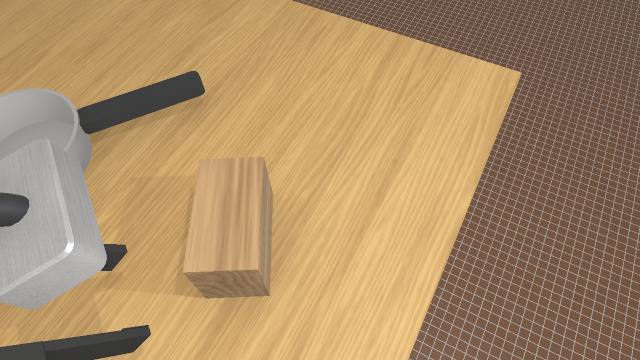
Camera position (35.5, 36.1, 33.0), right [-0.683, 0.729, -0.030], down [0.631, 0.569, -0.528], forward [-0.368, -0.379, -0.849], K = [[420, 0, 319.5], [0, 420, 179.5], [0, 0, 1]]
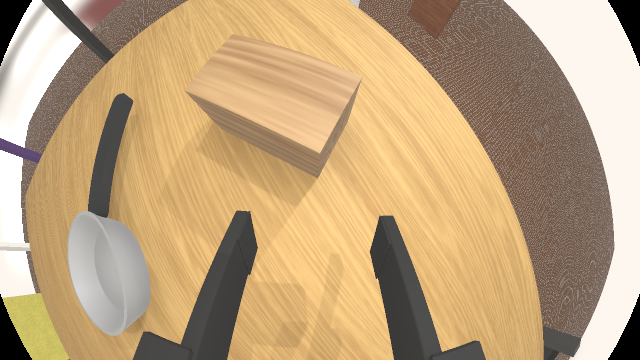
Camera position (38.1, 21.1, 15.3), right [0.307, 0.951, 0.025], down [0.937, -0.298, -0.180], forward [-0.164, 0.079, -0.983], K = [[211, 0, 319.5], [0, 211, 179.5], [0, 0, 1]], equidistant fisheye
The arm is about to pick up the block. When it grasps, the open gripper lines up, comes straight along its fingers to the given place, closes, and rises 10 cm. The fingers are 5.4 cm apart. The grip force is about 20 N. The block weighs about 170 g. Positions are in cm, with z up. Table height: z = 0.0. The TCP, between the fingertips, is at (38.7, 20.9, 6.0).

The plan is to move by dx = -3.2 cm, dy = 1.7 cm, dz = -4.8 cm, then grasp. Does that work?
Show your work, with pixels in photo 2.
Open fingertips: (284, 174) and (362, 177)
Their height above the table: 1.2 cm
Way in: clear.
The fingers overlap it by 1.2 cm from their tips.
They meet a corner or a slope.
That's too steep for friction to hold.
Answer: No
